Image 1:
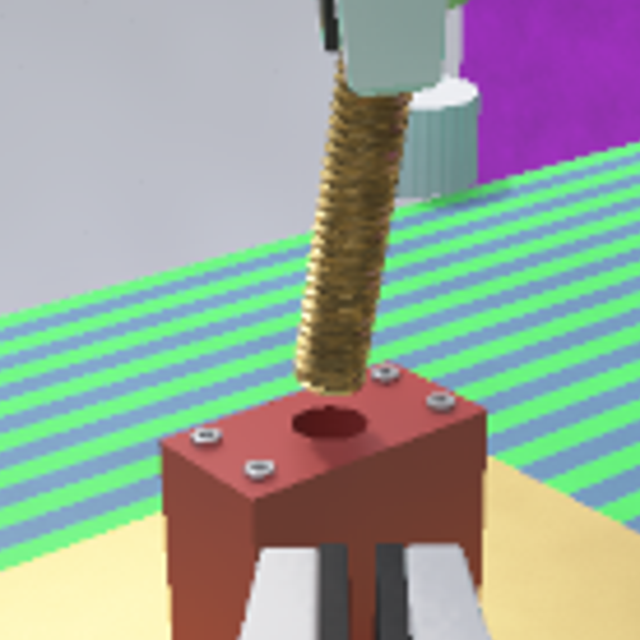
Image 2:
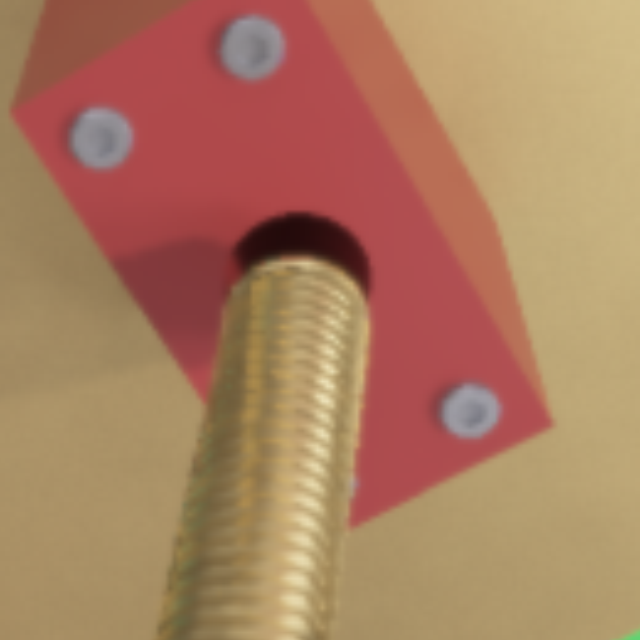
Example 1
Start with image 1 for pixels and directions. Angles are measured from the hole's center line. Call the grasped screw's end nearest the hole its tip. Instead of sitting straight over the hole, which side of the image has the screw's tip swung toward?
Left
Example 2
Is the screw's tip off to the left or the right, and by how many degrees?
The left, 8°
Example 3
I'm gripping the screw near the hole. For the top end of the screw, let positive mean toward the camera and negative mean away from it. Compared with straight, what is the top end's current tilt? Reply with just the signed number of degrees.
5
